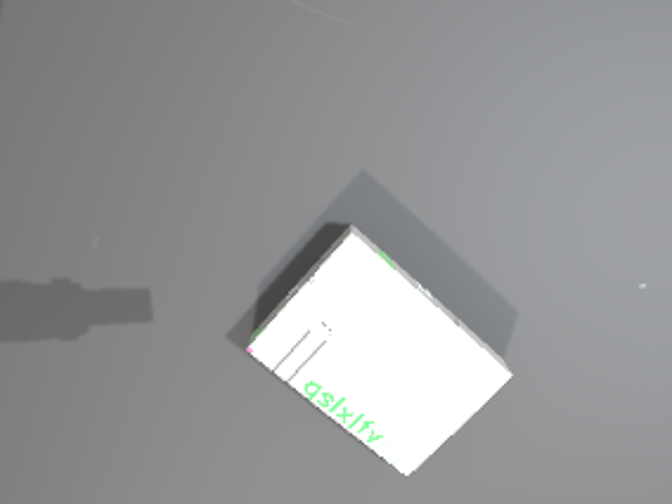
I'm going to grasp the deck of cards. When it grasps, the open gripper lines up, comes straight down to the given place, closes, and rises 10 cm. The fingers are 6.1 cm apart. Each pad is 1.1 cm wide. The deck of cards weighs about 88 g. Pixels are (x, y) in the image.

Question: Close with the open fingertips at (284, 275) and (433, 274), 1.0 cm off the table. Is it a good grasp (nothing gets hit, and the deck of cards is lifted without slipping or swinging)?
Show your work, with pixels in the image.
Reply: Way in: clear.
The fingers overlap it by 0.9 cm from their tips.
They meet a corner or a slope.
That's too steep for friction to hold.
Answer: No.
